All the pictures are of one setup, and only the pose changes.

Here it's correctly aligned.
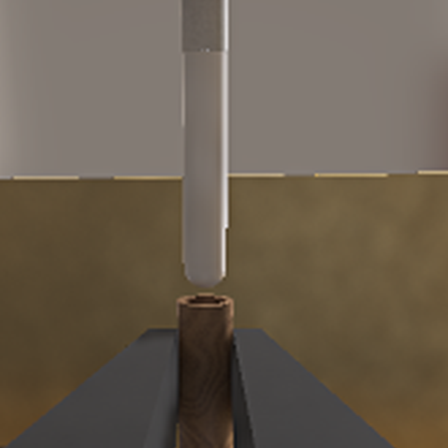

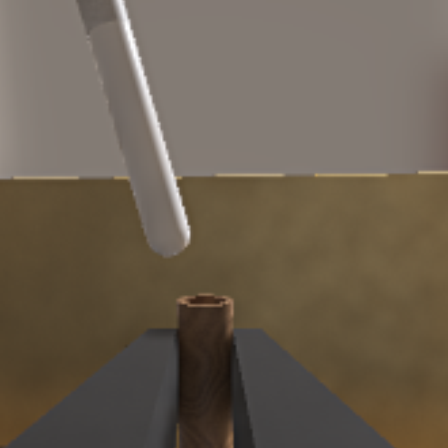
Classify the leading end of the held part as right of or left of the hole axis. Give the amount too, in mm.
left, 6.1 mm
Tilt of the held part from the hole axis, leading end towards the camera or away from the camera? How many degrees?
towards, 15 degrees
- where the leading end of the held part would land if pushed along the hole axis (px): (174,306)

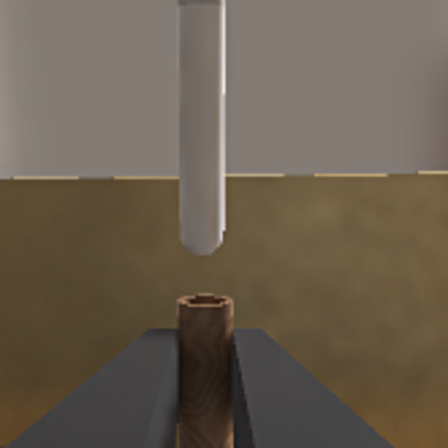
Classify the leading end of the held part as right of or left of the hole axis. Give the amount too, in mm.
left, 0.6 mm
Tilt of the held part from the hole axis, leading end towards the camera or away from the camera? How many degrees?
away, 3 degrees
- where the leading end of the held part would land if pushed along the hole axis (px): (201,303)

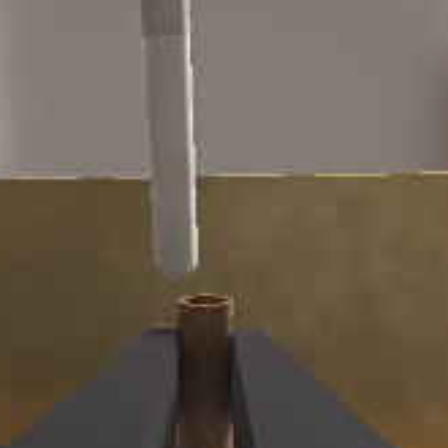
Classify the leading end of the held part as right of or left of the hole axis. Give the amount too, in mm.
left, 5.6 mm
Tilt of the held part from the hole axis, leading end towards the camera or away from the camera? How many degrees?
away, 2 degrees
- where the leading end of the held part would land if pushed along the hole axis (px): (177,303)

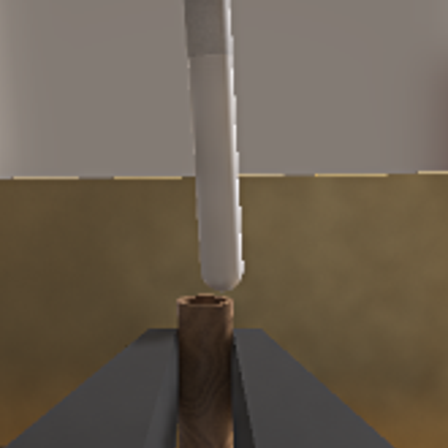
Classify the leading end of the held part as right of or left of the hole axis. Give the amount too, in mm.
right, 3.6 mm
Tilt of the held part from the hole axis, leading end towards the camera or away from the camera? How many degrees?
towards, 3 degrees
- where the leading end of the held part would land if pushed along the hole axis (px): (222,301)

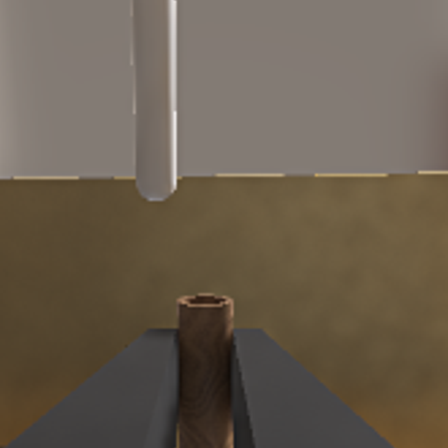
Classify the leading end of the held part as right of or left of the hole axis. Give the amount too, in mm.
left, 9.7 mm
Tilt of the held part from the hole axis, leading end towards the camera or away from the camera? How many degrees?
0 degrees
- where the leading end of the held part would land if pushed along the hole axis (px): (158,293)

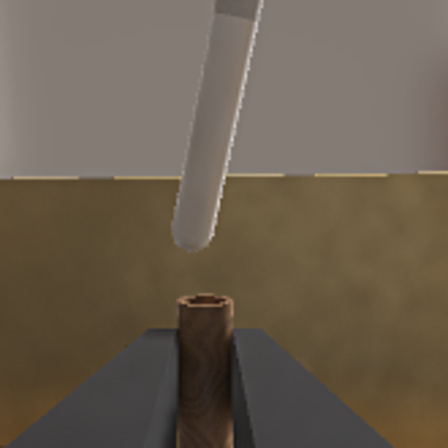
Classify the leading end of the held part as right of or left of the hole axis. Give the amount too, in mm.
left, 3.3 mm
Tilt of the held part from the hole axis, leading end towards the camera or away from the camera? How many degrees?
away, 5 degrees
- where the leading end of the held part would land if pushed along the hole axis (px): (188,297)

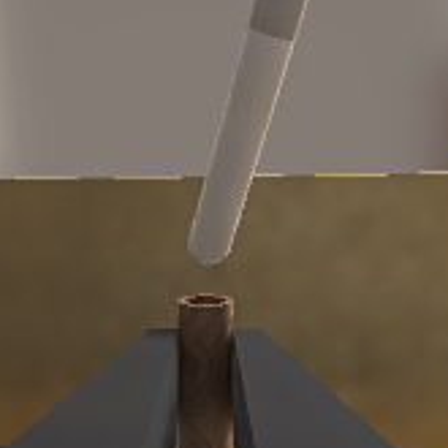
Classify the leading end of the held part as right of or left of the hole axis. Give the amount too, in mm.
left, 0.2 mm
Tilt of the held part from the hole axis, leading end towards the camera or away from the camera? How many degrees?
away, 15 degrees
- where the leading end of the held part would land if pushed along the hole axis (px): (204,300)
